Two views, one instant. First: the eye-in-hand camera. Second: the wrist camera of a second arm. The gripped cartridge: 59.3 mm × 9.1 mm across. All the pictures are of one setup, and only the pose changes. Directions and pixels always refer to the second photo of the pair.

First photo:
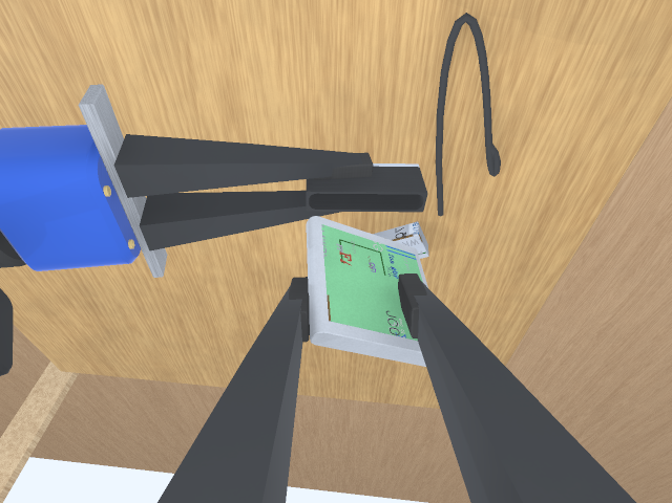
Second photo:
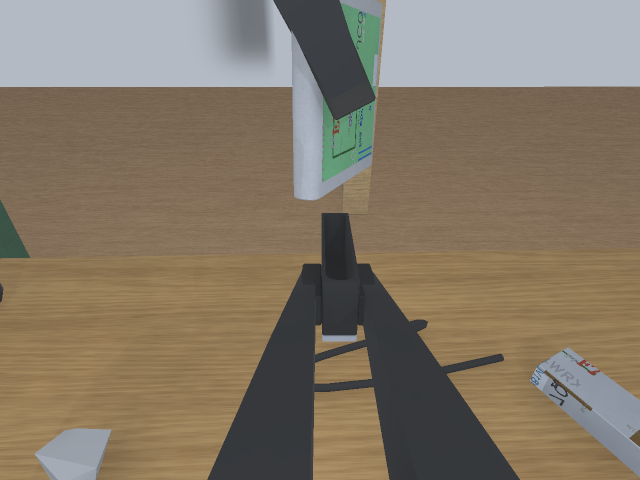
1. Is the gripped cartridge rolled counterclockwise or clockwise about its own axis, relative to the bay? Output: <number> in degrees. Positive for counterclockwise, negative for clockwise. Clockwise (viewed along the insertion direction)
-25
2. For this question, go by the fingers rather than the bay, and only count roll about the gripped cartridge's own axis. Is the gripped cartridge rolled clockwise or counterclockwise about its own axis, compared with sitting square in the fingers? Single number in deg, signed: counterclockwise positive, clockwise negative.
-29
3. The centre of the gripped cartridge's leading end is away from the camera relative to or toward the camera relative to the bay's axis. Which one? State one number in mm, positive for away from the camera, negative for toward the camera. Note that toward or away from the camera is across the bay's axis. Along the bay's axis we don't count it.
-3.6
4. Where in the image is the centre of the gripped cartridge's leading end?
x=338, y=178

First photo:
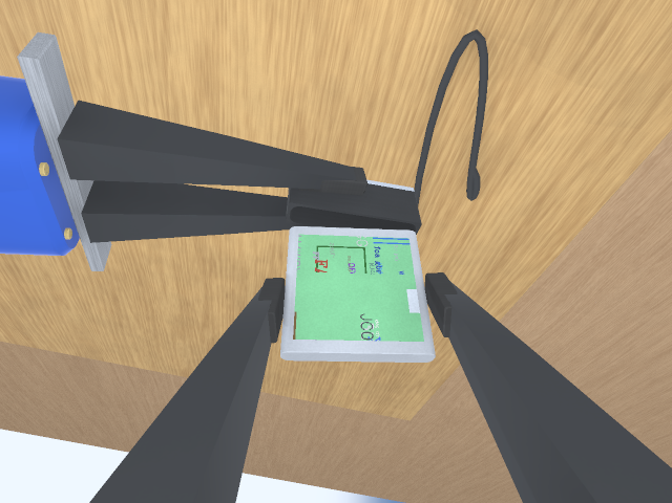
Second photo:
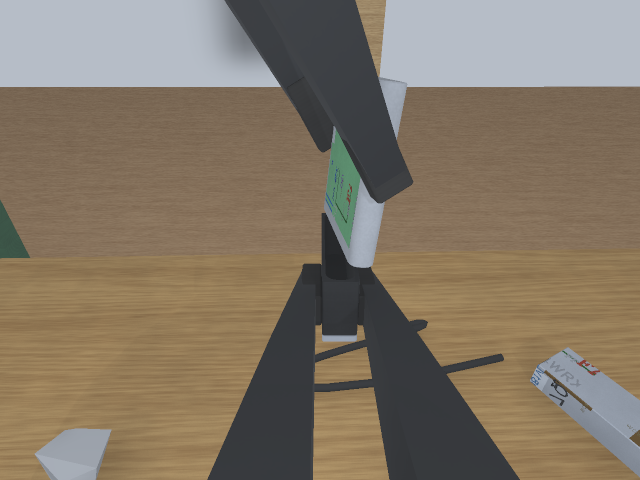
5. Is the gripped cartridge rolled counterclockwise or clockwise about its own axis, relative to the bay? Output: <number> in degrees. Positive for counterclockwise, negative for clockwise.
9
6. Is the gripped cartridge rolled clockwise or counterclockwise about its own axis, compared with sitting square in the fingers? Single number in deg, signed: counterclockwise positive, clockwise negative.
-5
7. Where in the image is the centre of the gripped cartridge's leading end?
x=344, y=232

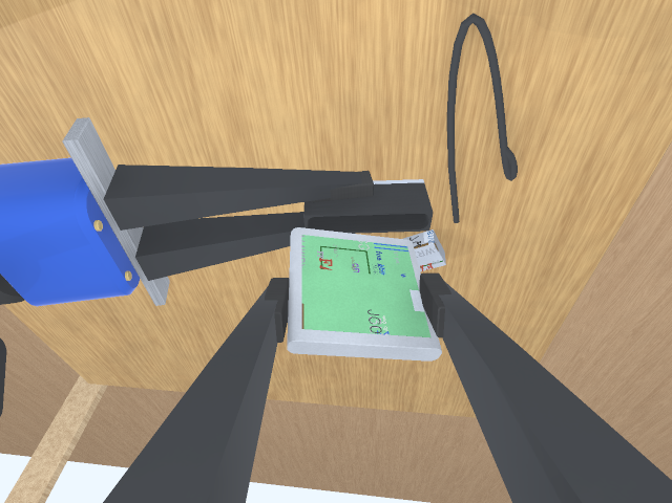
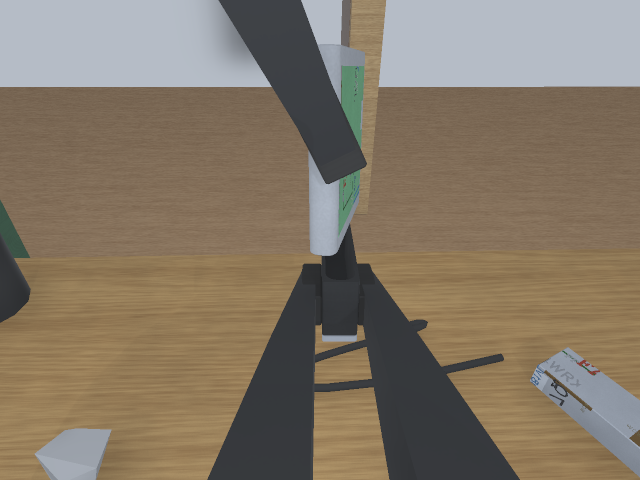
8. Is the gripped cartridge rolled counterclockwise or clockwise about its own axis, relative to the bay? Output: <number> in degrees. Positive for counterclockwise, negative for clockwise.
-13
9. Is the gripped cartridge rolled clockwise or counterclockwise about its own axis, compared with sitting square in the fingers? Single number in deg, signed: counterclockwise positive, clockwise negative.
-13
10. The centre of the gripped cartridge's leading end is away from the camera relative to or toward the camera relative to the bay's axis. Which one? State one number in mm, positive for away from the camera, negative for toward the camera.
-8.2
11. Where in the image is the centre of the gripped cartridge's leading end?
x=338, y=222

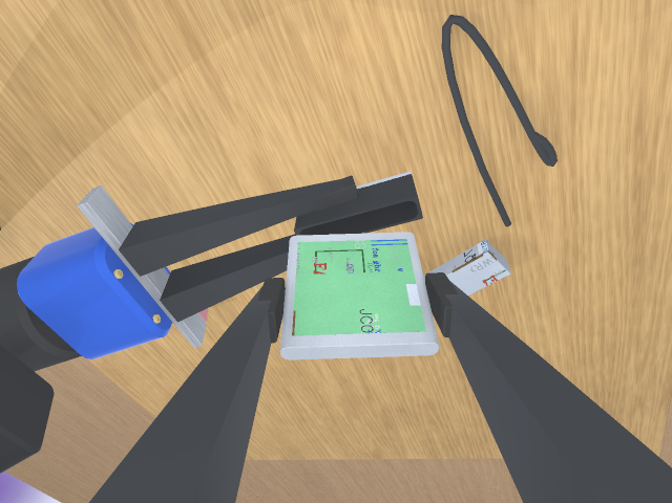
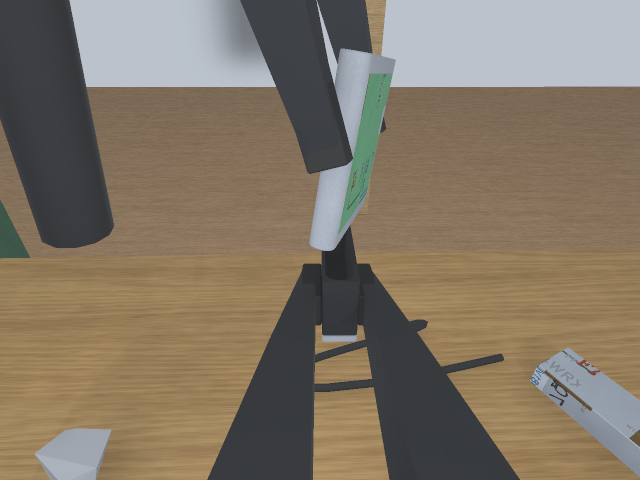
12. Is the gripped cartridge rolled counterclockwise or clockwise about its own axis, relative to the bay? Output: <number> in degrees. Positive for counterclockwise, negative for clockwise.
-17
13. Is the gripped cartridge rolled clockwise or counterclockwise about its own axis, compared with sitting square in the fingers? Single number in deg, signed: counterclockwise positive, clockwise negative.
0
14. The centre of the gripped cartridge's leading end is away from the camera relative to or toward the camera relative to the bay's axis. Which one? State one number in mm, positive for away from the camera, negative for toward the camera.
-3.2
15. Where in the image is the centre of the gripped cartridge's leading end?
x=340, y=220
